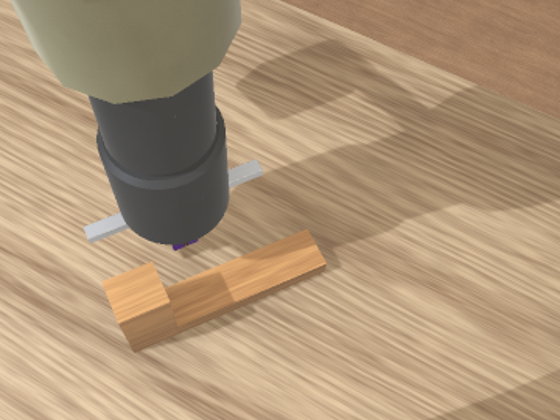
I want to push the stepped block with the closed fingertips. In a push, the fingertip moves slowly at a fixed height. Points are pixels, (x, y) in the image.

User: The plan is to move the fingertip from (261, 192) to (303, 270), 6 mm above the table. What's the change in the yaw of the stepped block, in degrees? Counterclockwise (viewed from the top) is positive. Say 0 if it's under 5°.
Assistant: -19
